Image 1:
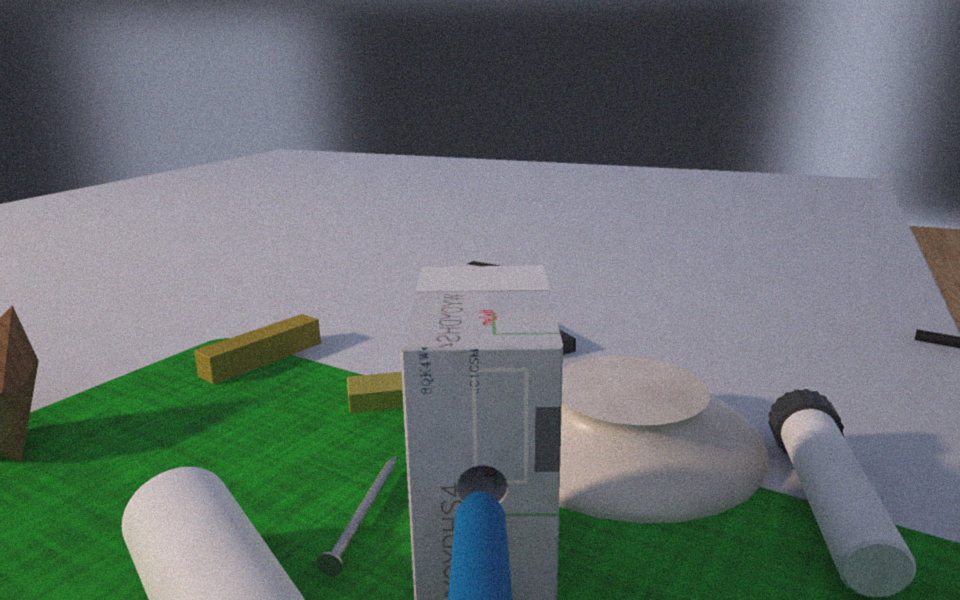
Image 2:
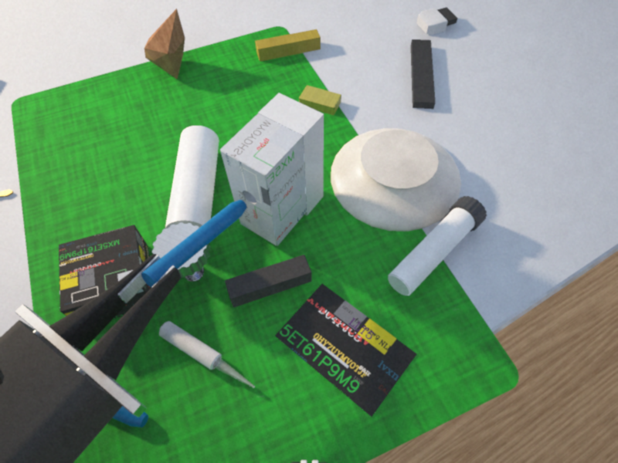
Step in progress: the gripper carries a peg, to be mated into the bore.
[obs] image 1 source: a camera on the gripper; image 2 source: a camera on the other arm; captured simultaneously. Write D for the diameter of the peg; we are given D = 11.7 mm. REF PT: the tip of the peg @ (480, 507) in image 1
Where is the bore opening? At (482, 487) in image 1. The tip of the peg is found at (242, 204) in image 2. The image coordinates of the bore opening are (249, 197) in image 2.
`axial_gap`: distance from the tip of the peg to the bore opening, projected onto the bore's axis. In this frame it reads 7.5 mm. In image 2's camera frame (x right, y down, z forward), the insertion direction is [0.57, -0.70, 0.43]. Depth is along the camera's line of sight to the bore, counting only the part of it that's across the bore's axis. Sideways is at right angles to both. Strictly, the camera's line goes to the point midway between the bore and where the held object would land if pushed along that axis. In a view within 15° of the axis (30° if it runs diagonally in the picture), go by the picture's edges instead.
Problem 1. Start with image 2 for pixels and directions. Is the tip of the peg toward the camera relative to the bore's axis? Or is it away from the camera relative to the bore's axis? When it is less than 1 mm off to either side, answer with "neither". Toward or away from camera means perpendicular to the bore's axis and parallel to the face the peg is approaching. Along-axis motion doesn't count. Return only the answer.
neither

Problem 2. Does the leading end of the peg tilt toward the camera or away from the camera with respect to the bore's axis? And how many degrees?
away, 12 degrees

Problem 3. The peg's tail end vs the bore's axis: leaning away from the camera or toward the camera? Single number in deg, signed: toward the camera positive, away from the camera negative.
12

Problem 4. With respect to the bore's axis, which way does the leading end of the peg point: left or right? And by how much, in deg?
right, 6 degrees
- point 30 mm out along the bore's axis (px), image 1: (481, 569)
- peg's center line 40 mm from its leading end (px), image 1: (480, 589)
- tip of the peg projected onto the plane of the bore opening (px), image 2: (249, 197)
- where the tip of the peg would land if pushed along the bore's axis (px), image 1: (480, 489)
